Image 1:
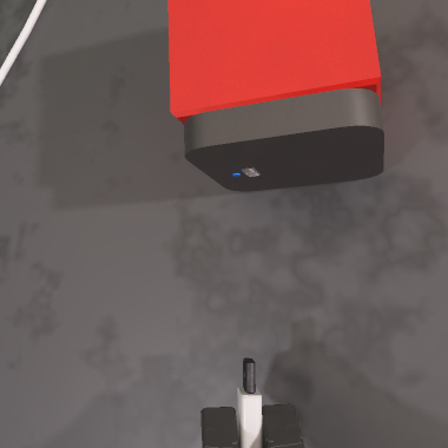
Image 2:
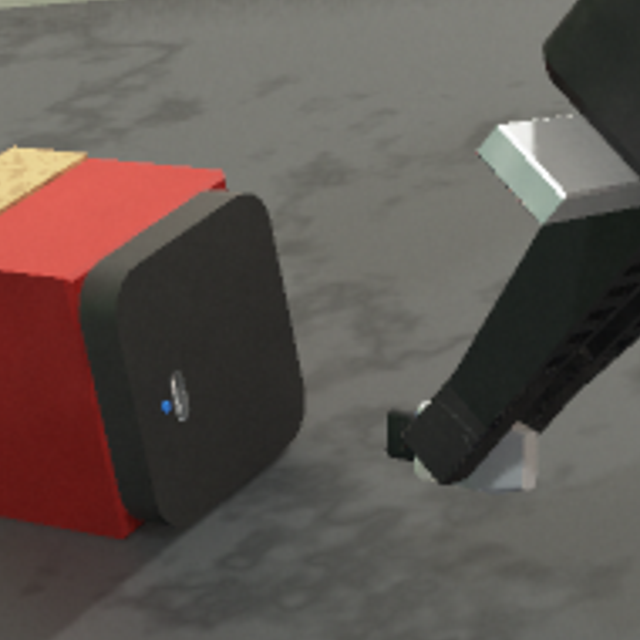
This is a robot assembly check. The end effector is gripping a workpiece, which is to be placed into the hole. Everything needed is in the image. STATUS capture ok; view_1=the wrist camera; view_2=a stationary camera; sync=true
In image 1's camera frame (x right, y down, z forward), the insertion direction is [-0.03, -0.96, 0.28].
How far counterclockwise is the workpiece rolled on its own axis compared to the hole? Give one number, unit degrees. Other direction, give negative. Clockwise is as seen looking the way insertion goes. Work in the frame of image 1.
-18
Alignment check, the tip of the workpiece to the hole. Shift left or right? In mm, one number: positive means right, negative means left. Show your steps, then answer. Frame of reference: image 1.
Tip at [249, 359], hole at [251, 172]
Gap along the axis ≈ 47.8 mm
Pushed straight in, it lands at [237, 172]
Its miss has a component of 13.4 px left
Scale that way ≈ 3.7 px/mm
Offset = 13.4 / 3.7 = 3.6 mm
So: 3.6
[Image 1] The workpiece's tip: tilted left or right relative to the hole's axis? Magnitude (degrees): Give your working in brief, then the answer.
Tip at [249, 359]
10 mm back along its center line: [249, 404]
If it were straight, that would be at [251, 404]
The difference has a component of 2.7 px left
At about 4.18 px/mm, that's 2.7 / 4.18 = 0.6 mm
Its tail end leans asin(0.6 / 10) = 3° that way, so its tip points right
So: 3 degrees right
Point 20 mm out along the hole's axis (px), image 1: [256, 246]
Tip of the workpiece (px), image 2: [390, 432]
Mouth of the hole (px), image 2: [179, 396]
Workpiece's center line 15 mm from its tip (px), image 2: [463, 447]
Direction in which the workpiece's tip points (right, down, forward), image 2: [-0.74, -0.13, 0.66]
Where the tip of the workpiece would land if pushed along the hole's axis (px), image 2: [166, 398]
